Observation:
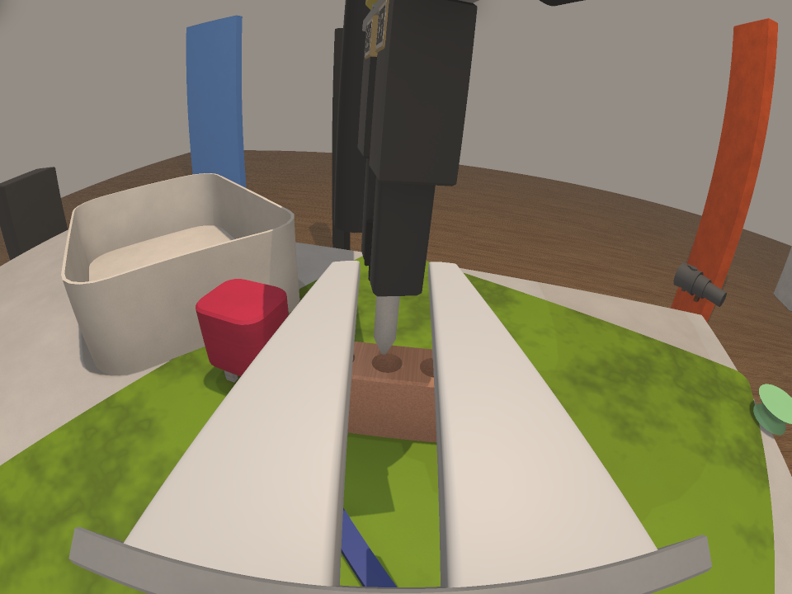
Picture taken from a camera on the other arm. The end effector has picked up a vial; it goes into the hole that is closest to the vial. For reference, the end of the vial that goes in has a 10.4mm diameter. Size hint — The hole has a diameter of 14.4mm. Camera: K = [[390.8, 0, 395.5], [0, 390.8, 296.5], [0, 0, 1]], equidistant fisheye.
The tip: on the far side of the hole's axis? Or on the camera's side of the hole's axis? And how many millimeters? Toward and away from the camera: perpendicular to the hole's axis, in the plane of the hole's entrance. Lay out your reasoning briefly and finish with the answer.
Tip at [383, 352], hole at [387, 362]
Gap along the axis ≈ 0.5 mm
Pushed straight in, it lands at [383, 353]
Its miss has a component of 9.0 px away from the camera
Scale that way ≈ 1.32 px/mm
Offset = 9.0 / 1.32 = 6.8 mm
Answer: 6.8 mm to the far side

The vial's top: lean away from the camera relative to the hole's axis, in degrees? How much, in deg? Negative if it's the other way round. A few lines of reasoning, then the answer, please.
If it were straight, the vial would be seen about 52° from end-on
It's seen about 52° from end-on
Its top leans 52 - 52 = 0°
Answer: 0

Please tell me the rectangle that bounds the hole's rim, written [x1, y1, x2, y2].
[371, 353, 402, 372]

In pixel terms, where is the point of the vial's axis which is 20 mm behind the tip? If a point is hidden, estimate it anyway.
[386, 318]

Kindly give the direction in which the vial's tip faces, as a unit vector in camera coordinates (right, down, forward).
[-0.08, 0.86, 0.50]

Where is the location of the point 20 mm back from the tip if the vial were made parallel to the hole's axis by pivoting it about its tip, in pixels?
[385, 318]

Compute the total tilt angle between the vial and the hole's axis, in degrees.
2
